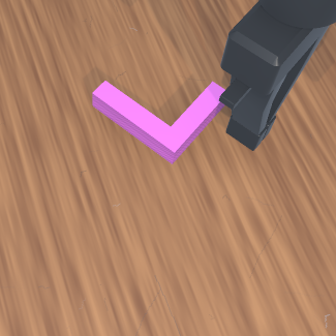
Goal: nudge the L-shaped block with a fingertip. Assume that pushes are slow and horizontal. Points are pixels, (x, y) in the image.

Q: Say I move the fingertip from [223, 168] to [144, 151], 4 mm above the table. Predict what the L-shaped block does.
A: It slides, and turns clockwise by about 25° (seen from above).

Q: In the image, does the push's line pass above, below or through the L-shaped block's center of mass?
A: Below it

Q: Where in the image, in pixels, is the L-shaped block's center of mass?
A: [162, 119]

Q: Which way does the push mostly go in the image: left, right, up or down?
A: left
